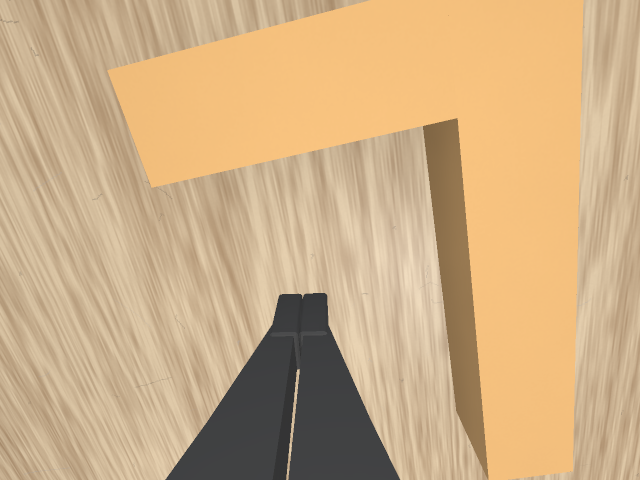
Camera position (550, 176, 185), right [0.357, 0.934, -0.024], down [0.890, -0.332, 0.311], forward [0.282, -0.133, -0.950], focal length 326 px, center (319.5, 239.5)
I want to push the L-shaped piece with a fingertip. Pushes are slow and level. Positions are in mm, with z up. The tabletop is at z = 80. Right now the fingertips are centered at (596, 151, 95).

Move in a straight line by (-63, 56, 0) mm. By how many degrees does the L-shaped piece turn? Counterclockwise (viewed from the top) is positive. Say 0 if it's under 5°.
-18

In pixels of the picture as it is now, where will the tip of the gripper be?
(426, 10)
